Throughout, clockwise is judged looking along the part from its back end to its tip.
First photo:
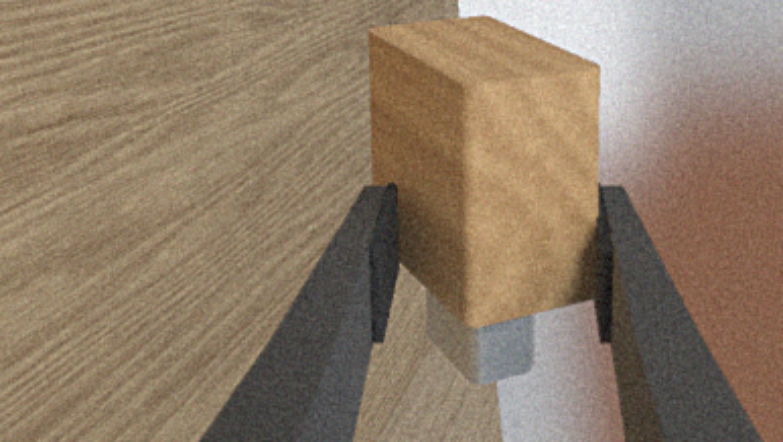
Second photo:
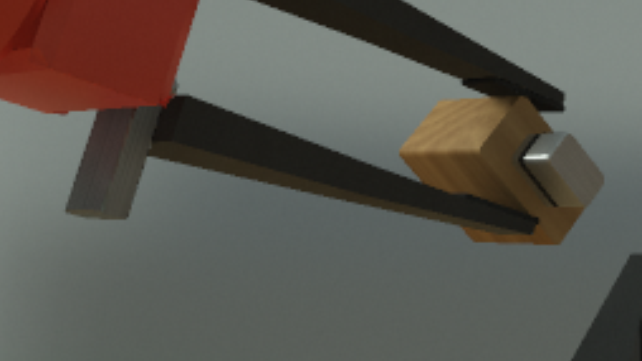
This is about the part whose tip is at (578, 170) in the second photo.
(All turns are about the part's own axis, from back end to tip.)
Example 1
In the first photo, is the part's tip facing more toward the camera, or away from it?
away
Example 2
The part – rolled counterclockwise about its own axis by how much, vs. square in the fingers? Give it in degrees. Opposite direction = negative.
27
